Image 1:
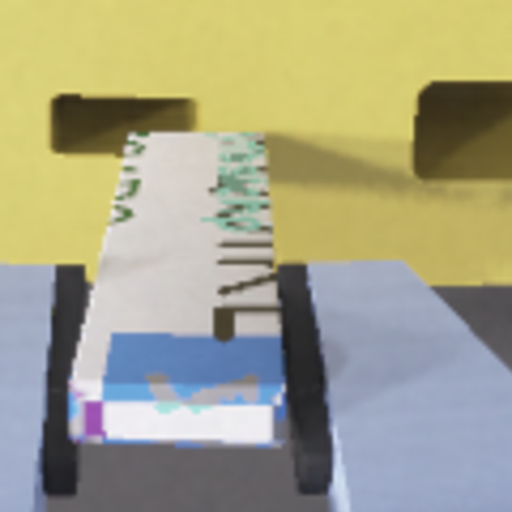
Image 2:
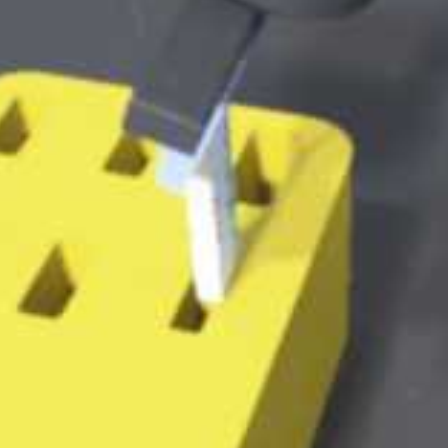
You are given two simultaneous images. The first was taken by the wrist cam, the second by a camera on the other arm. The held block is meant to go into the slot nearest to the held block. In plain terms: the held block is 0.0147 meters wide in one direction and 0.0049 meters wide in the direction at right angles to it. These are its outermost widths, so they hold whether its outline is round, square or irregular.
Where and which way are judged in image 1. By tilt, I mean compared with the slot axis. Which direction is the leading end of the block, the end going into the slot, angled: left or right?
right
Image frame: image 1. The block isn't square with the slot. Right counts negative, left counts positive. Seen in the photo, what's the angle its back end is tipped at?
3.3°
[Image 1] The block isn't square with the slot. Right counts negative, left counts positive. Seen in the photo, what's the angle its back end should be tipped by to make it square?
-3.3°
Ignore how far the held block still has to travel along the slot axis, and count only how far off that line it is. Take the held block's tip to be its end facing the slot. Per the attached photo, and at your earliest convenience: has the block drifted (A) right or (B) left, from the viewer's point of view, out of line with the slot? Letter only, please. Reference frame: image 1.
A
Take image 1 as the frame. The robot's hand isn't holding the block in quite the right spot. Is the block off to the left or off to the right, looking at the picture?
It's off to the right.
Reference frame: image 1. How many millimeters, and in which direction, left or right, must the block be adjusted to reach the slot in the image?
8 mm, left
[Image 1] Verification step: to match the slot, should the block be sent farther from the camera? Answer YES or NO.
NO
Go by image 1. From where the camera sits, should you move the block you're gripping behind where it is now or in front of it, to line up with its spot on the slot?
In front
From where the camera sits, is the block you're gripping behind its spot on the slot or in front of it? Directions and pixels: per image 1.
Behind
